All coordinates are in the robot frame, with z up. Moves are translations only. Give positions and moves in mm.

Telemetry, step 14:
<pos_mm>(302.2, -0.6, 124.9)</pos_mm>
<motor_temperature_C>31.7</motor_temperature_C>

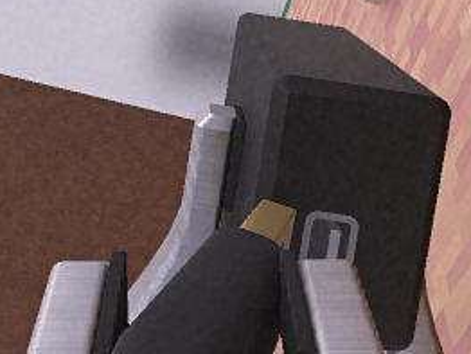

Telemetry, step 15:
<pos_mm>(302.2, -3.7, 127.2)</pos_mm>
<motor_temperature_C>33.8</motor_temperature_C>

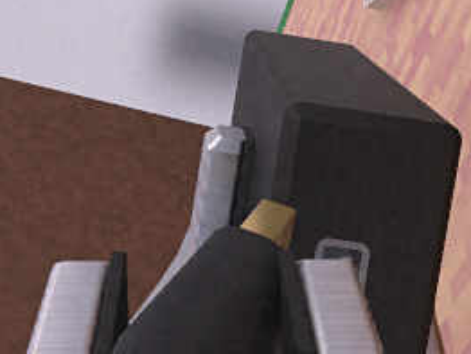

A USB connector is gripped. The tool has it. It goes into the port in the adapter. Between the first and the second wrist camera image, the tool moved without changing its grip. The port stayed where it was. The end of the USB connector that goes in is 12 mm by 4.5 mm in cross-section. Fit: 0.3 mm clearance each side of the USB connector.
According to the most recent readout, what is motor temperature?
33.8 C
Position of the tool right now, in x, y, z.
(302.2, -3.7, 127.2)
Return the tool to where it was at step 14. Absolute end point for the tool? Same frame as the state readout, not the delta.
(302.2, -0.6, 124.9)
